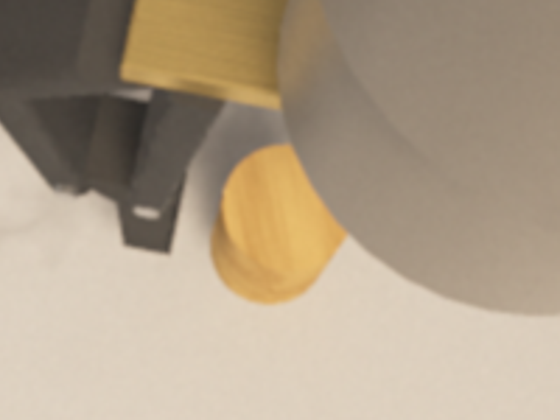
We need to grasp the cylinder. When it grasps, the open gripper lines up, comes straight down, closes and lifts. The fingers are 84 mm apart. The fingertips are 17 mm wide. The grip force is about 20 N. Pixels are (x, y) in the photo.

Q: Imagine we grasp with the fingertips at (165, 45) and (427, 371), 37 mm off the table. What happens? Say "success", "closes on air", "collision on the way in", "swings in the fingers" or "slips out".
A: closes on air
